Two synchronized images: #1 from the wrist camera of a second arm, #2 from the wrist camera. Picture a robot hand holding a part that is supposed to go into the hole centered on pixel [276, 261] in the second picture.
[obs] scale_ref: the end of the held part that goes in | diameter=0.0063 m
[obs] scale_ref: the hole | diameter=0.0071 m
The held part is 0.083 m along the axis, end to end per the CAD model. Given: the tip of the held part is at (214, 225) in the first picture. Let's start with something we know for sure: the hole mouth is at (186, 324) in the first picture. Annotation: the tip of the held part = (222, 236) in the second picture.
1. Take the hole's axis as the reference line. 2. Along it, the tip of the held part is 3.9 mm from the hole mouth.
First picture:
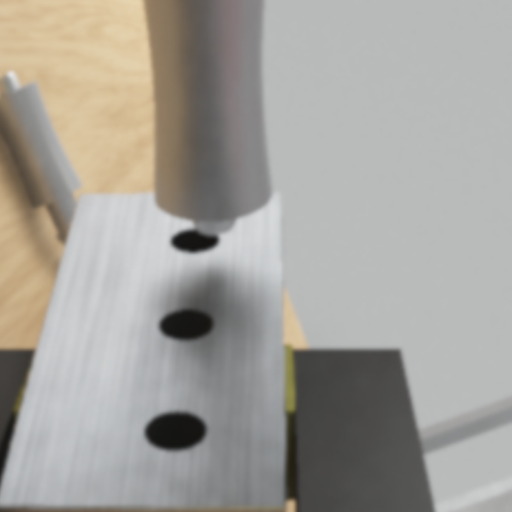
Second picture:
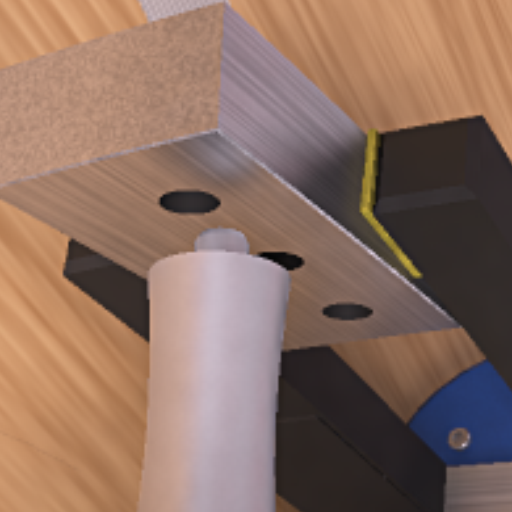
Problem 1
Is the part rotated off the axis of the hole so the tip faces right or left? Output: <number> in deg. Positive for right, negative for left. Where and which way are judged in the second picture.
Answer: +1
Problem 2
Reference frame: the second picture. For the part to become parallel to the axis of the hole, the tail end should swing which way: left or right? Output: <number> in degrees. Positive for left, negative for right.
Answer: -1
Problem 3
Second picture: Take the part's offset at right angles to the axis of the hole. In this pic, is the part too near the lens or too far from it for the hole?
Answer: Too near
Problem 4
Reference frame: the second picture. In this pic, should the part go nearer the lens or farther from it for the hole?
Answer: Farther
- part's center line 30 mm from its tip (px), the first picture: (204, 20)
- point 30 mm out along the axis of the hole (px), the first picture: (176, 107)
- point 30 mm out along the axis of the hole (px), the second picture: (270, 489)
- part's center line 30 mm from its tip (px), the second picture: (207, 489)
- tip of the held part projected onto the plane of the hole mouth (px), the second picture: (223, 205)
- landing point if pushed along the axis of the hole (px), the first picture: (215, 250)
